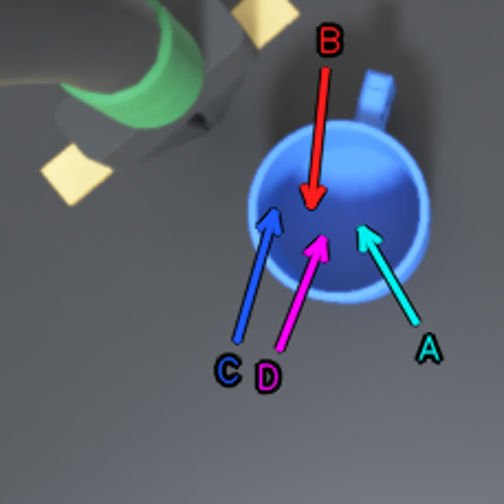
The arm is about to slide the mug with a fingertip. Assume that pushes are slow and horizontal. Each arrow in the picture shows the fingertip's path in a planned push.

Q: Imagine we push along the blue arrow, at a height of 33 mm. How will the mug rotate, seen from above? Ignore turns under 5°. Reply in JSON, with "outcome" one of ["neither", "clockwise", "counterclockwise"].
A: {"outcome": "clockwise"}
